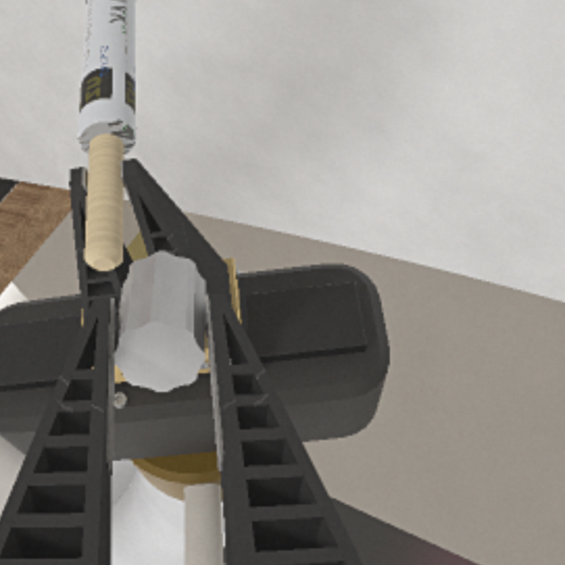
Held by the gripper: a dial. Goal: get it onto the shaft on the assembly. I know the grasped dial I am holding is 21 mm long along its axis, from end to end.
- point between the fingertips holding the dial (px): (160, 305)
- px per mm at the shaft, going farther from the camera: 2.9
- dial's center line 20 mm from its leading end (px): (158, 356)
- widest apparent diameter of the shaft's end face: 21 px
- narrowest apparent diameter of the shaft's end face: 12 px

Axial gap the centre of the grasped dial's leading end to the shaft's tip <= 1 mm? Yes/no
no

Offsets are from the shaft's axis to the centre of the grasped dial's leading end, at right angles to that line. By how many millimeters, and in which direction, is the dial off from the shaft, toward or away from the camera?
5.7 mm toward the camera

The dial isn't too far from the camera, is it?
No, it isn't.
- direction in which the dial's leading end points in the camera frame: [0.04, -0.66, 0.75]
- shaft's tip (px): (103, 264)
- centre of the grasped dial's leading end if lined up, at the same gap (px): (103, 302)

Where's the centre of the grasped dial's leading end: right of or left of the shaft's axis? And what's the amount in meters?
right, 0.0116 m

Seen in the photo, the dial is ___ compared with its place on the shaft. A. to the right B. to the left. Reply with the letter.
A
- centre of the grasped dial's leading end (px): (164, 285)

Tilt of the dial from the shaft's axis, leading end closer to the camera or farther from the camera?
farther

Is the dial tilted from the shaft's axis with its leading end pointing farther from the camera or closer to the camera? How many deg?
farther, 20°
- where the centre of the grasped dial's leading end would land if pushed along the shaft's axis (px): (163, 247)
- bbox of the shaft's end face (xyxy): [93, 258, 114, 271]
